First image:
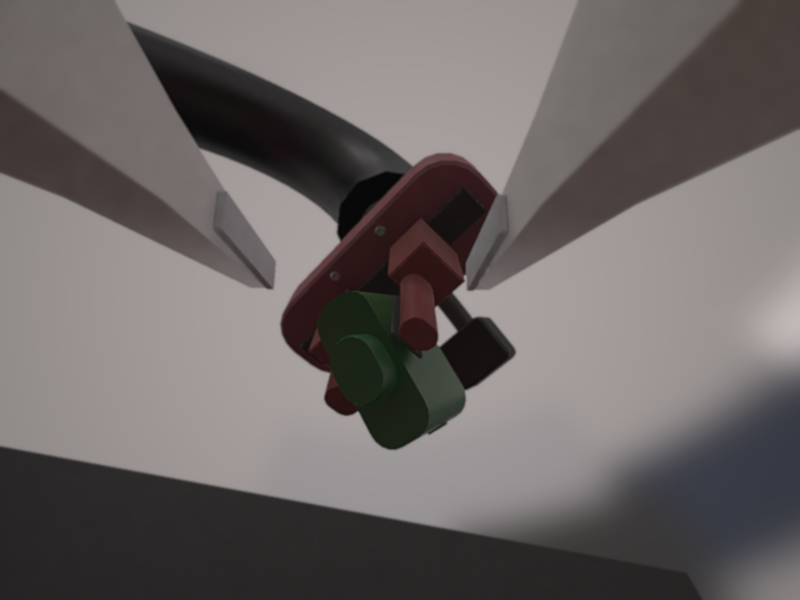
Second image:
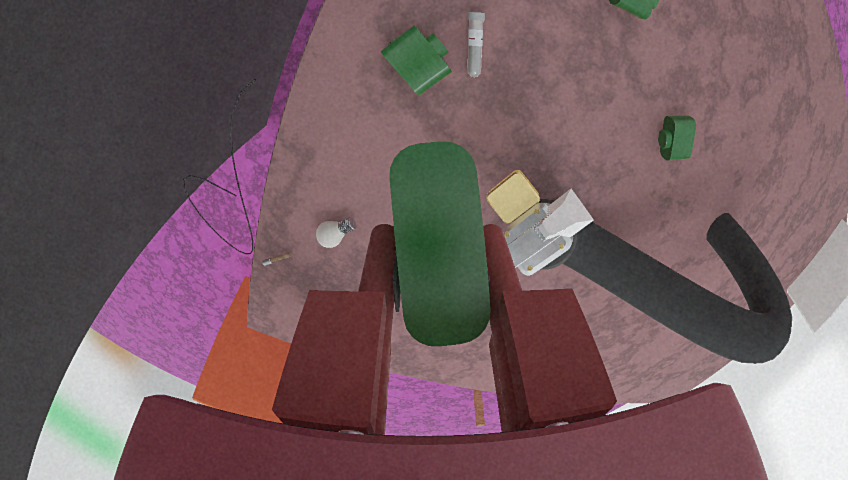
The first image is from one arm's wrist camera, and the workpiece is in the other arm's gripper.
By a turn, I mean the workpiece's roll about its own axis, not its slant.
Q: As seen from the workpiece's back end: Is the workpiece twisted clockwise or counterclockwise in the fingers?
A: Counterclockwise
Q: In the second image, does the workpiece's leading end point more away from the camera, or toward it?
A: Away
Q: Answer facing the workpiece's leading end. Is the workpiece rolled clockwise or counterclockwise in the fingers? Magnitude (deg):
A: Clockwise, 6 degrees
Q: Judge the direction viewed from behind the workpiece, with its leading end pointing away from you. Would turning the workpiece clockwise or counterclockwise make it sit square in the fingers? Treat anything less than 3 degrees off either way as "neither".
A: Clockwise
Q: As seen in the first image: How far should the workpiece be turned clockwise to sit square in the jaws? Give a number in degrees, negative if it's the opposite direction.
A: -6
